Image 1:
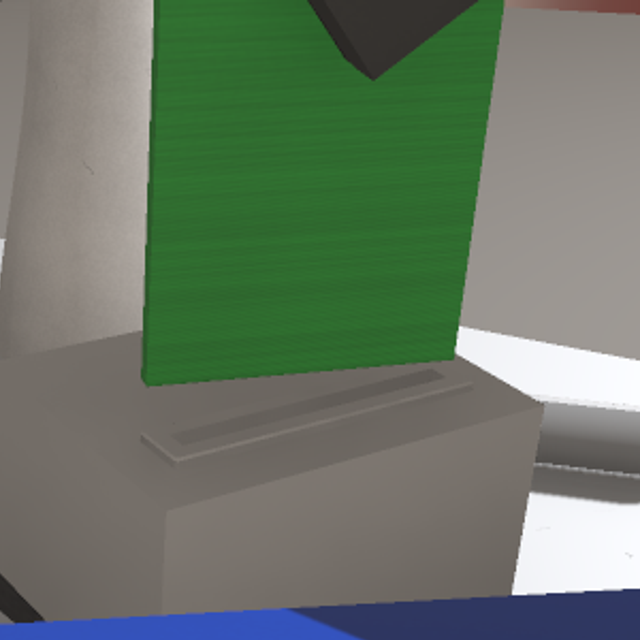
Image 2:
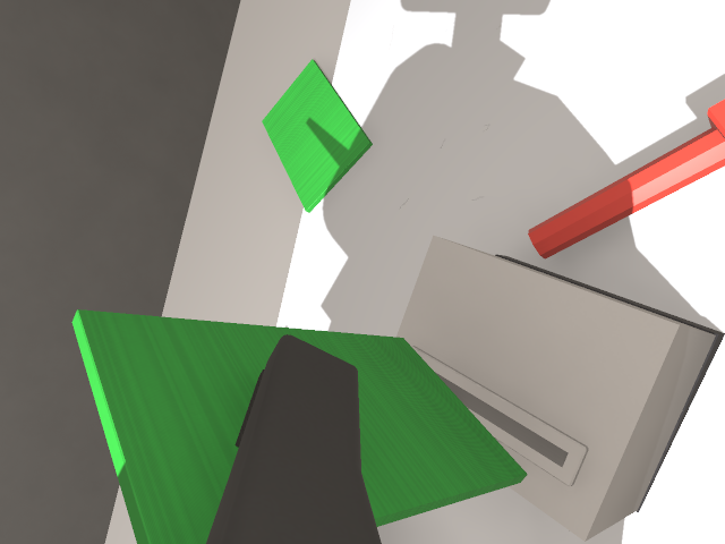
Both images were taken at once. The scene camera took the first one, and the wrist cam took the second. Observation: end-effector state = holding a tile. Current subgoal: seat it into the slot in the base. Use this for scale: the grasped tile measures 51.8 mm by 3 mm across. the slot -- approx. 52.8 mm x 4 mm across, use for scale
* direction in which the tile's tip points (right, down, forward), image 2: [0.69, 0.15, 0.71]
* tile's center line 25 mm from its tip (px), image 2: x=398, y=405
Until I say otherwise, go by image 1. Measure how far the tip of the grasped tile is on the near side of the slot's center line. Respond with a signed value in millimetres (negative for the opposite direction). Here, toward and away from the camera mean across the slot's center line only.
2.2
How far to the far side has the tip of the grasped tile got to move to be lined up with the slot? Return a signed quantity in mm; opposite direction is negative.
2.2
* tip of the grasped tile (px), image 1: x=301, y=369
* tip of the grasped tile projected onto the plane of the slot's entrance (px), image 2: x=469, y=401
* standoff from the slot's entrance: 7.0 mm
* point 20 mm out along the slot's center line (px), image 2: x=437, y=410
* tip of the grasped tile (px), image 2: x=455, y=402
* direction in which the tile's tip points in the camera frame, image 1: [-0.06, 0.86, 0.50]
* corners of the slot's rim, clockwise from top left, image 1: x=168, y=434, x=431, y=368, x=446, y=377, x=182, y=445
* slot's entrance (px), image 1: x=314, y=404
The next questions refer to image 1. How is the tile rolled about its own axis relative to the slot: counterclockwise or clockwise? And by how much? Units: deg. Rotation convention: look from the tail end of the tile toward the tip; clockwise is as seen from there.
15.8 degrees clockwise
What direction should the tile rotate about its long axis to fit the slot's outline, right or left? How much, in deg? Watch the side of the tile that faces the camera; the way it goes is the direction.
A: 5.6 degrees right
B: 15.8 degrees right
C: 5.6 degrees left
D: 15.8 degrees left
B
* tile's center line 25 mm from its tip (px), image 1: x=315, y=218
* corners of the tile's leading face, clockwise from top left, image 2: x=403, y=337, x=528, y=474, x=520, y=482, x=398, y=345
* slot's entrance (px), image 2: x=479, y=406
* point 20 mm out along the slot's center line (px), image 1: x=325, y=289
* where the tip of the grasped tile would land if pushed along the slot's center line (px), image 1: x=297, y=409
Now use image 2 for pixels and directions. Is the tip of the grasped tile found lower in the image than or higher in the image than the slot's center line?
higher
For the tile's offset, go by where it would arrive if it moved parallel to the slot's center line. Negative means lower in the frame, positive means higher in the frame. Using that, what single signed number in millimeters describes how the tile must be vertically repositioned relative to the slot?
-1.7 mm
